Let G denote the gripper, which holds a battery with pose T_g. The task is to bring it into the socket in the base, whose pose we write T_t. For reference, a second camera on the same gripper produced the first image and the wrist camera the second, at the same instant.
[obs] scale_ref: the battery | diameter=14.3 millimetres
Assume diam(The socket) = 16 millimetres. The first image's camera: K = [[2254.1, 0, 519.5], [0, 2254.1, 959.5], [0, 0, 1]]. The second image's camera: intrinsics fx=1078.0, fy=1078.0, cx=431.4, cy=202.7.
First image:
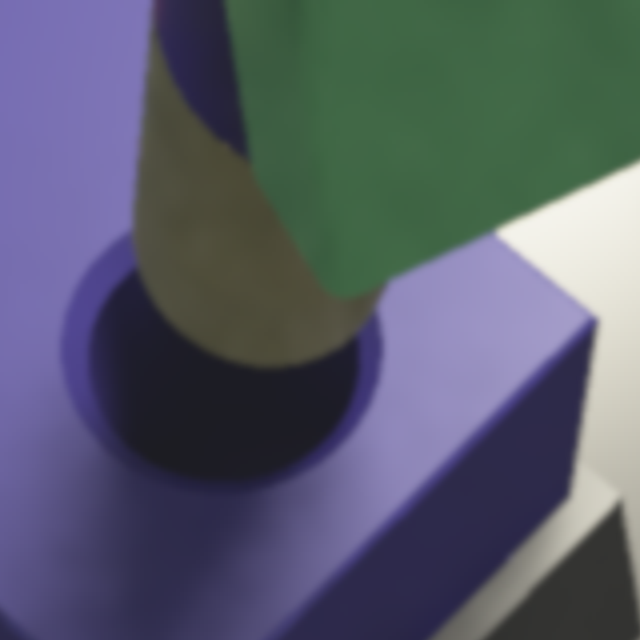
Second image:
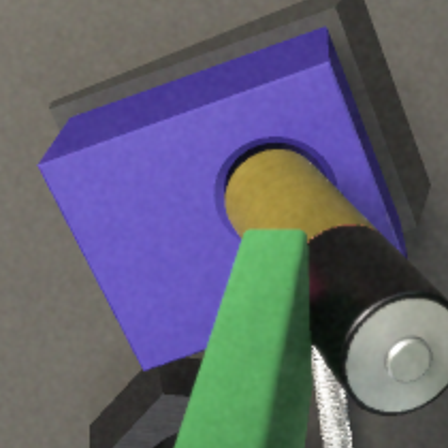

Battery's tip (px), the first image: (264, 236)
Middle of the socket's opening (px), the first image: (222, 346)
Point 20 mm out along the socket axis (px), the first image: (191, 140)
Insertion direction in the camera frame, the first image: [-0.05, 0.25, 0.97]
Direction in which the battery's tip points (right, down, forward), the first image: [-0.20, -0.01, 0.98]
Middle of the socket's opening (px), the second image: (276, 195)
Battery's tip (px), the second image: (273, 196)
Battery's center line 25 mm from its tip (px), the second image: (329, 263)
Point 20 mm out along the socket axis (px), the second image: (272, 249)
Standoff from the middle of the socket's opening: 9 mm
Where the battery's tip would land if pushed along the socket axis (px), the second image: (275, 174)
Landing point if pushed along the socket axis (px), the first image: (273, 322)
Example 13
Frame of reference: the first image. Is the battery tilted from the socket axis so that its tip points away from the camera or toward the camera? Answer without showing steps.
Away
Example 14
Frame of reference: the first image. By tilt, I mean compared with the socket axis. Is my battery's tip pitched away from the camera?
Yes.
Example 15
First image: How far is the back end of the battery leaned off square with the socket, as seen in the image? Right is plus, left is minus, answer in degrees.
6°
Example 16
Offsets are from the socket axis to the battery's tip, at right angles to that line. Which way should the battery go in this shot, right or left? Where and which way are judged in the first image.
It should go left.
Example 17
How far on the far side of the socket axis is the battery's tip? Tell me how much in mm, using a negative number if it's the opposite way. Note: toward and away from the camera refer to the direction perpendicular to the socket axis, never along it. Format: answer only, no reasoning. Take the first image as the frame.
+1
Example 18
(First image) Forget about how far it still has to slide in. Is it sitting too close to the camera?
No
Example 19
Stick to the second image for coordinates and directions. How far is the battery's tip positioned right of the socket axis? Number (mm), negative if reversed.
0
